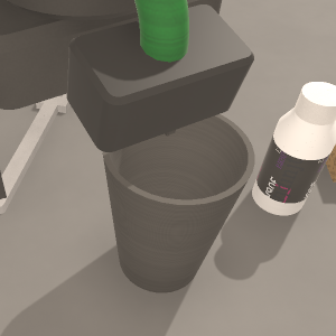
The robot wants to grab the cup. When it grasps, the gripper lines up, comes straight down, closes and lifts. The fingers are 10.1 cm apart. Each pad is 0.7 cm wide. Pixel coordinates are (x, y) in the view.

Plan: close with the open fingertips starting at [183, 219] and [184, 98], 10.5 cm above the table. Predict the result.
It's held firmly, and lifts cleanly.
